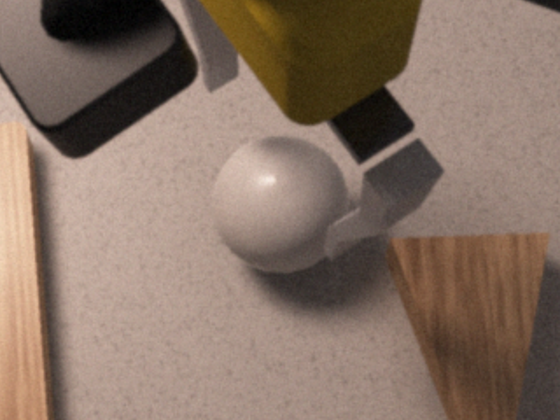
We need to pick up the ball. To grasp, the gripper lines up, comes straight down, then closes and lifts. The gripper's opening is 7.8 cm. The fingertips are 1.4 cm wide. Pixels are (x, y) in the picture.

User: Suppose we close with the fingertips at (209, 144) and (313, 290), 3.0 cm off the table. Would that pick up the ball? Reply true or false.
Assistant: true
